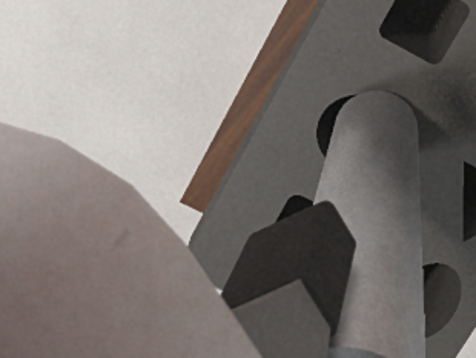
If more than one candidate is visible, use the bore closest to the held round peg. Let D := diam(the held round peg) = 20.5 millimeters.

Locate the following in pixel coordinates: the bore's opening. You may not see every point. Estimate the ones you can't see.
[358, 134]

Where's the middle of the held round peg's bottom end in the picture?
[376, 128]

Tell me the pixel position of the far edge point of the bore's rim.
[352, 172]

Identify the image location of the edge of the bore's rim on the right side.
[399, 140]

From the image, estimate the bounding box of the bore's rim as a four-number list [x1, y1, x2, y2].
[316, 94, 400, 173]

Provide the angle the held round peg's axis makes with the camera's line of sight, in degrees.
20°

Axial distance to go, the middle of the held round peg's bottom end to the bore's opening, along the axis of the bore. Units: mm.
2.9 mm

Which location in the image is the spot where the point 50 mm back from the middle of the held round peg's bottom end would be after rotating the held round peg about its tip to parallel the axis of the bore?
[365, 221]

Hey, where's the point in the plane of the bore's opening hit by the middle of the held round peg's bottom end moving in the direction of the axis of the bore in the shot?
[377, 124]

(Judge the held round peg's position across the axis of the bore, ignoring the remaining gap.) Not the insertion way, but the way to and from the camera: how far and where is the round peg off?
3.3 mm too close to the camera

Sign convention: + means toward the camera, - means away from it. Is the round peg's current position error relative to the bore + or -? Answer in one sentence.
The error is +.

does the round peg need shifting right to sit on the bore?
no

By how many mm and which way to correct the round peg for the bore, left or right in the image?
4.3 mm left

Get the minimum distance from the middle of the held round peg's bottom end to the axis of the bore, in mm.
5.4 mm

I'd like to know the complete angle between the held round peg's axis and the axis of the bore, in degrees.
0°
